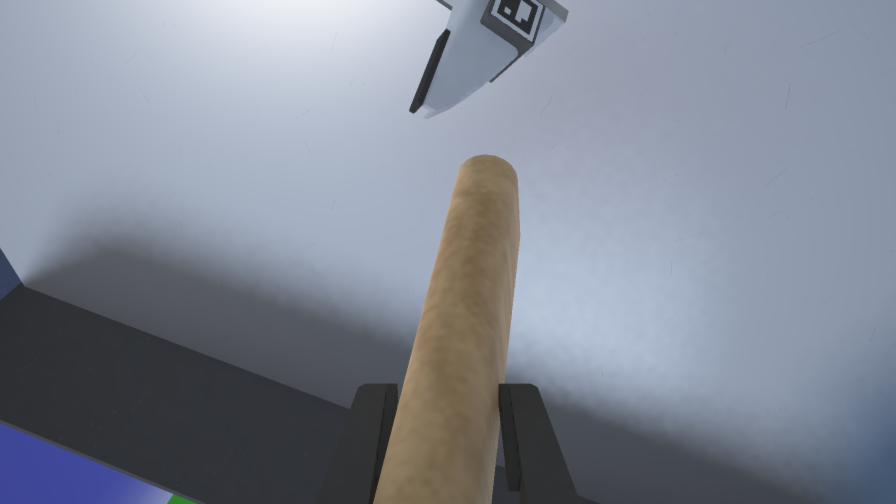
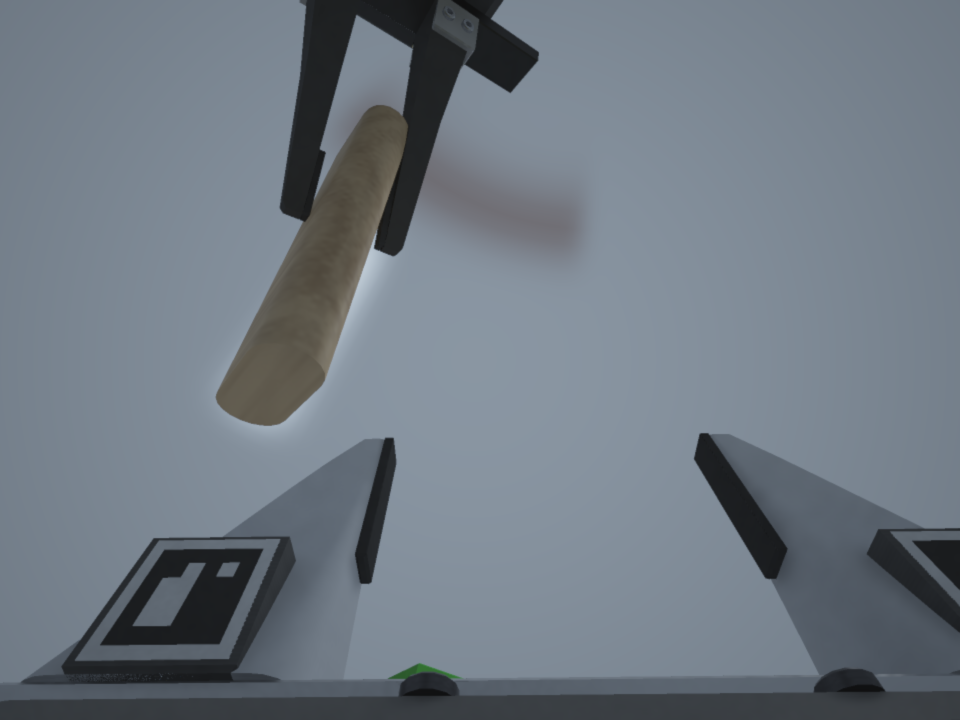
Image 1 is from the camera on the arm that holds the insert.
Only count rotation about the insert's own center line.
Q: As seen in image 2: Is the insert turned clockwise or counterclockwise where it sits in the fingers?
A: Clockwise
